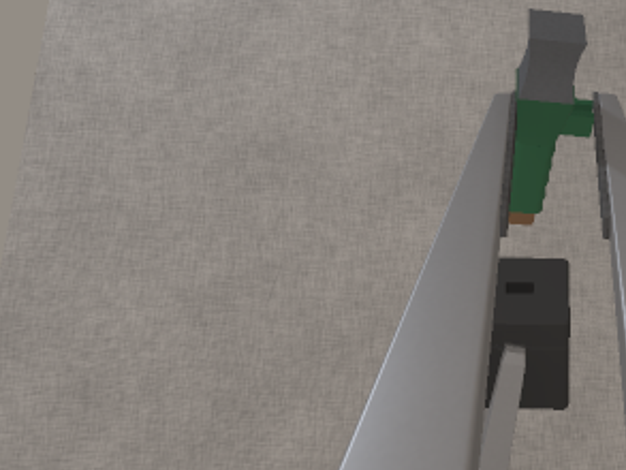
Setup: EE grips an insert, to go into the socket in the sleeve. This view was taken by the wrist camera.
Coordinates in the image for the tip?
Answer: (519, 219)

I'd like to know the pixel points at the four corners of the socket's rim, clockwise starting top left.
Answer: (506, 282), (533, 282), (533, 293), (505, 293)

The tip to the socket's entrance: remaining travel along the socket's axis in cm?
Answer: 1.58 cm

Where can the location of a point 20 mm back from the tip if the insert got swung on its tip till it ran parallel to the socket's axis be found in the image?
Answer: (517, 131)

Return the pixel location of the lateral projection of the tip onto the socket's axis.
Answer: (518, 225)

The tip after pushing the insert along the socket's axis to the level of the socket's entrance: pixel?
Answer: (520, 281)

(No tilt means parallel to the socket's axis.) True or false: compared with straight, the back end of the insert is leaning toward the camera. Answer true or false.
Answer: true

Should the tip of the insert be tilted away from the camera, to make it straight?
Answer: No

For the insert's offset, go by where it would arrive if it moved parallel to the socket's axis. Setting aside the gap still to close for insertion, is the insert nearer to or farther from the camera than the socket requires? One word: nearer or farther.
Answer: farther

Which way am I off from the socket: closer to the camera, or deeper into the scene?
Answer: Deeper into the scene.

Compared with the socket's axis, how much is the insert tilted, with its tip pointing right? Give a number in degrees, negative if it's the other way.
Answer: -8

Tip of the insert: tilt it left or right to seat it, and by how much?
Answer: Right by 8°

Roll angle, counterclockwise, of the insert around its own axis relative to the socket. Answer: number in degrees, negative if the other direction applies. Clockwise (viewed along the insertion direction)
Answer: 3

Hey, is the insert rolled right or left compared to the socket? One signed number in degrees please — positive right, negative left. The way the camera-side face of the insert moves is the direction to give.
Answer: 3

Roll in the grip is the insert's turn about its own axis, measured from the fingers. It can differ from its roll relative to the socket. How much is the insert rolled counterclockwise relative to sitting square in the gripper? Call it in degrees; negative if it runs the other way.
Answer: 3

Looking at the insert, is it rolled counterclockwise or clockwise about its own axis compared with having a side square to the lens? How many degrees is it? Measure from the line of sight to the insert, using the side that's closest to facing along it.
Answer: 9 degrees counterclockwise
